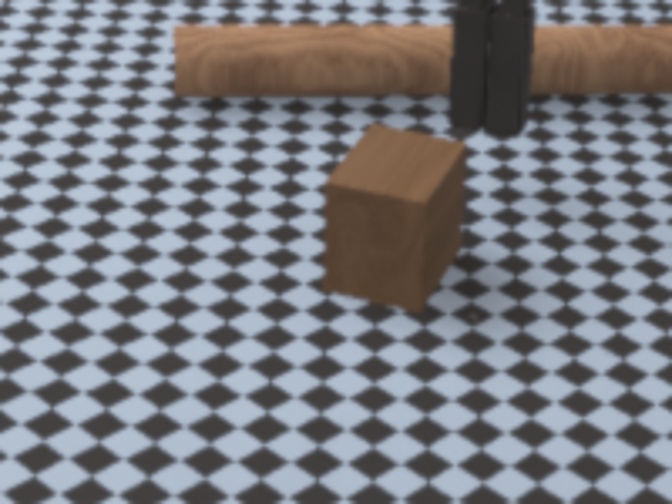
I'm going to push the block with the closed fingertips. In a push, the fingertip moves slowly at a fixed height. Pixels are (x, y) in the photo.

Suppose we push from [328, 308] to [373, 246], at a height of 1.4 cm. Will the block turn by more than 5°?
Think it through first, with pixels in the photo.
In the photo, it goes mostly up.
The center of mass is at [395, 216]. Projected to the push's height, it's at [395, 221].
The push's line passes through the center of mass.
Pushing up, through the center of mass, slides it with almost no turn.
Answer: No
